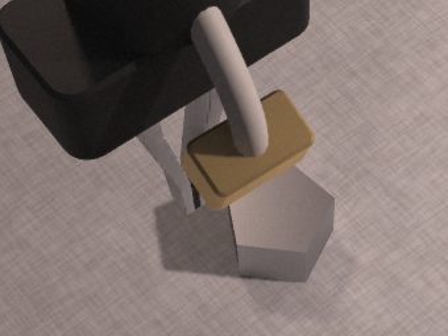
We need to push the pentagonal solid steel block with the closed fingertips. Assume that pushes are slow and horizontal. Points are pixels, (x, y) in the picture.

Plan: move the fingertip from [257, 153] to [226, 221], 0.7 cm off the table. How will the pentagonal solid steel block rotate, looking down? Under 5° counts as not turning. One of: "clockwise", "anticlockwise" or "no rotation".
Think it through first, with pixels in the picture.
In the picture, it goes mostly down.
The center of mass is at [278, 223]. Projected to the push's height, it's at [278, 234].
The push's line passes left of the center of mass.
Pushing down, left of the center of mass, turns it counterclockwise.
Answer: anticlockwise
